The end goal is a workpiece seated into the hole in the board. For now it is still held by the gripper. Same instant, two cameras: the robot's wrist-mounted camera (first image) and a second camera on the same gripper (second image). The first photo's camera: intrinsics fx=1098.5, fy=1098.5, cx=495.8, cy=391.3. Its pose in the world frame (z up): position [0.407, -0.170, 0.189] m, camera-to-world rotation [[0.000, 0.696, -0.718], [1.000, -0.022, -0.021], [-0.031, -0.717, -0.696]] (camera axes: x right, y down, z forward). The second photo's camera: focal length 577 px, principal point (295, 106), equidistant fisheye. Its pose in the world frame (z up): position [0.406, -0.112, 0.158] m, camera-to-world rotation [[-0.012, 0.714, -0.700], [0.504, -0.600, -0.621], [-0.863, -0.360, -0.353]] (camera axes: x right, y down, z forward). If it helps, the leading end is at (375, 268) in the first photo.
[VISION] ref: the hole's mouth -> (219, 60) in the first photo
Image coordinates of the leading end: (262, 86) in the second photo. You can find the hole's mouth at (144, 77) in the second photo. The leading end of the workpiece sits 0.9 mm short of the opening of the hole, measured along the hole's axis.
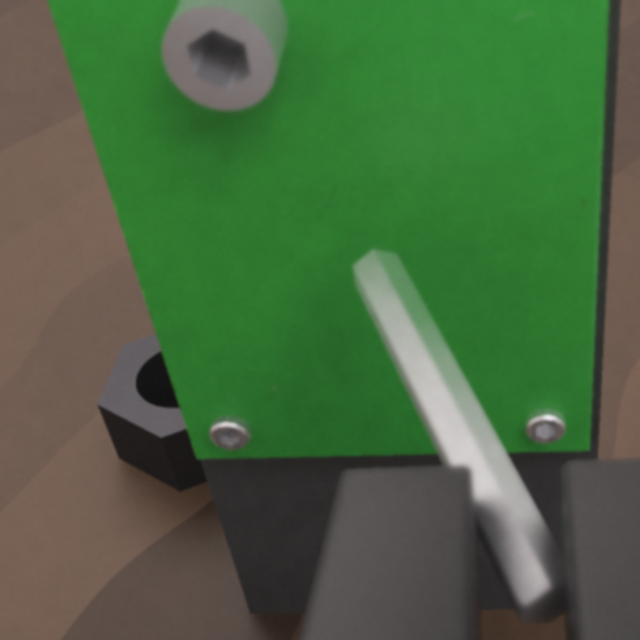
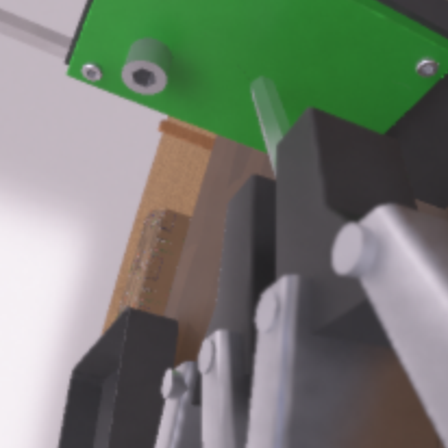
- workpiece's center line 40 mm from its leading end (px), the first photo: (540, 587)
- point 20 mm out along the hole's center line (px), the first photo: (167, 196)
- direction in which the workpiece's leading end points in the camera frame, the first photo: [-0.37, -0.65, 0.67]
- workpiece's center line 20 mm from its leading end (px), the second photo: (278, 136)
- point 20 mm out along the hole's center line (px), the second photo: (122, 153)
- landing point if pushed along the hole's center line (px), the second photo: (262, 83)
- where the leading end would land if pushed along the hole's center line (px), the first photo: (376, 262)
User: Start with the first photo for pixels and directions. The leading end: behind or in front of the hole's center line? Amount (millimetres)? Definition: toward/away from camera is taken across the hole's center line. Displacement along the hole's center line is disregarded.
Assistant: behind, 16.6 mm
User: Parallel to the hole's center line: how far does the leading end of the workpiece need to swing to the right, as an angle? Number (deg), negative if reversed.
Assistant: 21
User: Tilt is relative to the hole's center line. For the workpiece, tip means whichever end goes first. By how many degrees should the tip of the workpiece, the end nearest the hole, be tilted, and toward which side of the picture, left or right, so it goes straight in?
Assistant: 21° to the right
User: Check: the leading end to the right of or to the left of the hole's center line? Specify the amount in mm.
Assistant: right, 17.3 mm
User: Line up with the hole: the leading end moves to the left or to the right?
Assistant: left
